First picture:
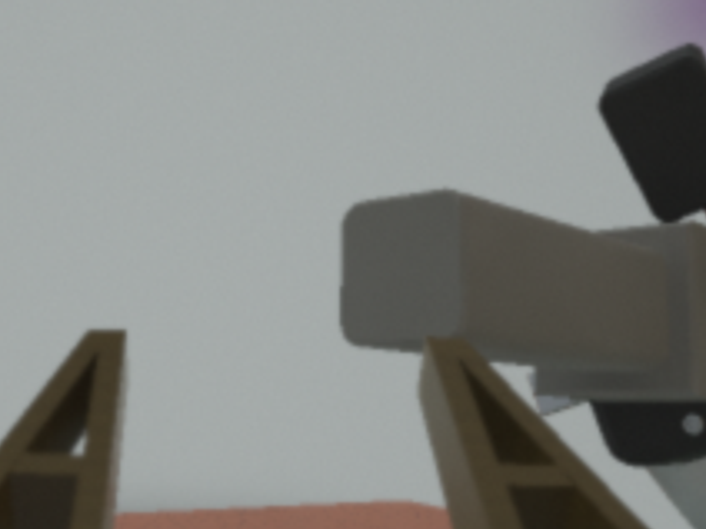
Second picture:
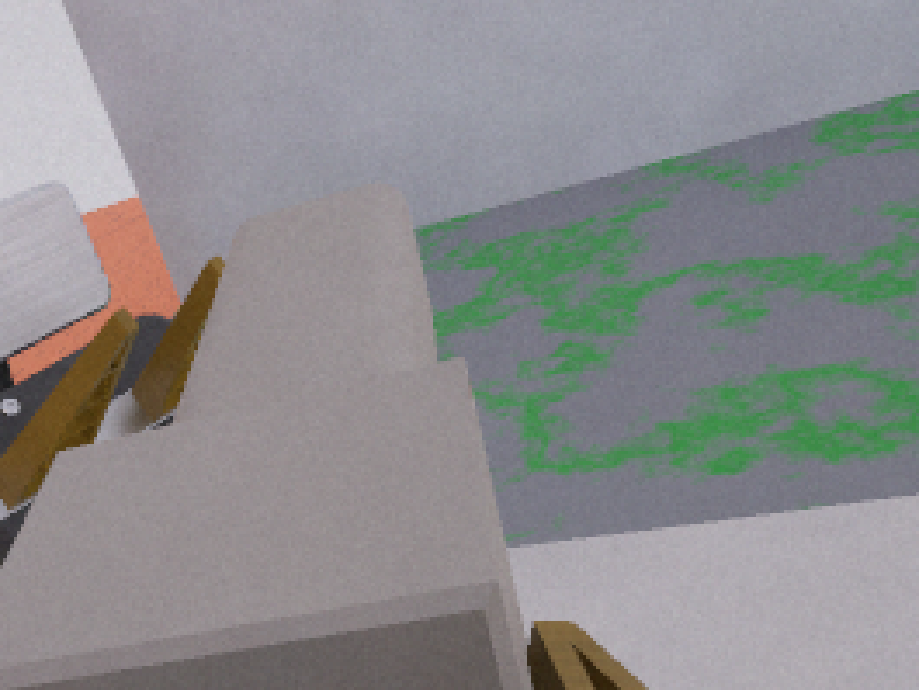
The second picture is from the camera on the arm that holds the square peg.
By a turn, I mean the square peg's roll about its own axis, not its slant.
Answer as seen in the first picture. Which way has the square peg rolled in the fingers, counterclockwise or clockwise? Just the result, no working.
Clockwise
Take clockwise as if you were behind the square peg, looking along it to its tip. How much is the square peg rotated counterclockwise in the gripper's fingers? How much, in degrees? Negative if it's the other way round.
+19
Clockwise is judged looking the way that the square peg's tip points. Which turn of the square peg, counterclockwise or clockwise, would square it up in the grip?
Clockwise
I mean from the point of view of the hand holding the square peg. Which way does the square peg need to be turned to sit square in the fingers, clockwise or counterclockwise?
Clockwise
